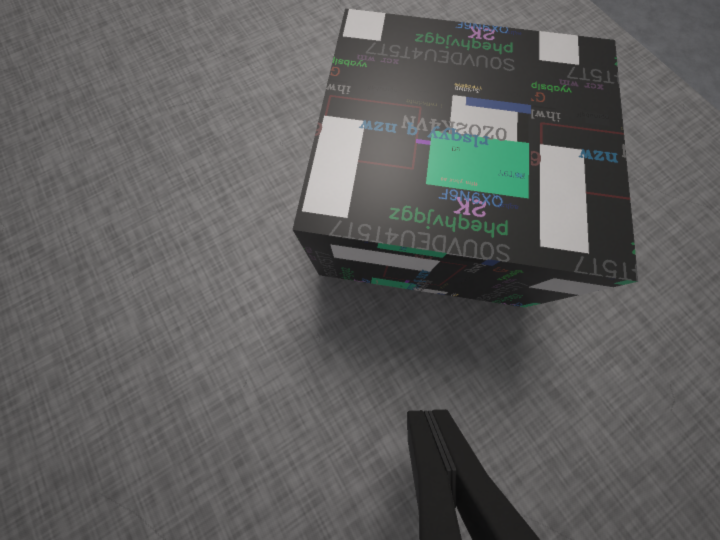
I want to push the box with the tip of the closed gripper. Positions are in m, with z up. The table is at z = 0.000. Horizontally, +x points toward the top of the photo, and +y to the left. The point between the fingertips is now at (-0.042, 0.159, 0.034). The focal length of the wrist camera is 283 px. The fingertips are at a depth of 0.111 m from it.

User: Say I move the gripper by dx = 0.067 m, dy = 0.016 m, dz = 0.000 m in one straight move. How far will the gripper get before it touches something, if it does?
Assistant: About 0.057 m

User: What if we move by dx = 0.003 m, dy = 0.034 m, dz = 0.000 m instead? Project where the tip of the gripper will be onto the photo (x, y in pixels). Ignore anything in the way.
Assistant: (342, 417)
